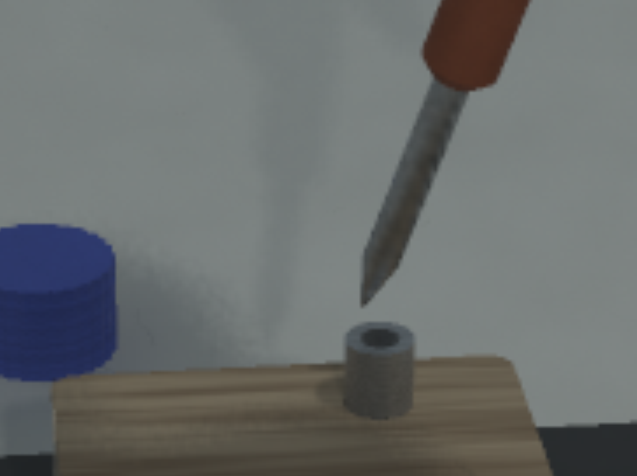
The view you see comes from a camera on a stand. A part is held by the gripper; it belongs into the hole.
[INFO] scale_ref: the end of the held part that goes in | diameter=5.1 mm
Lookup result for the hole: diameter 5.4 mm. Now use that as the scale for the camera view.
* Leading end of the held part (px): [362, 305]
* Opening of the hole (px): [379, 338]
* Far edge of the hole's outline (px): [380, 328]
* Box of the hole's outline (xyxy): [359, 328, 400, 347]
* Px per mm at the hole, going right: 7.5
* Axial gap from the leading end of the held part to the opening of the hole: 1.5 mm
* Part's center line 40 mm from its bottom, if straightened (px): [367, 27]
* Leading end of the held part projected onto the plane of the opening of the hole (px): [362, 315]
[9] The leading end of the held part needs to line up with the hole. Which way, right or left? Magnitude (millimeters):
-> Right, 2.4 mm
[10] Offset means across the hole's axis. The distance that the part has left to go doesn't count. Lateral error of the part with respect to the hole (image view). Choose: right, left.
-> Left
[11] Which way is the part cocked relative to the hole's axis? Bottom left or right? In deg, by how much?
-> Left, 18.2°
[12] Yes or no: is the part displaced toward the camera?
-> No
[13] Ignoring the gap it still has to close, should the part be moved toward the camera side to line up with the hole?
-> Yes
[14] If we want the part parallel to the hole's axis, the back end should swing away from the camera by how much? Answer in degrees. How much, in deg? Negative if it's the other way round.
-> 4.2
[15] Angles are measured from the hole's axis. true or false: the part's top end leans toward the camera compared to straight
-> true
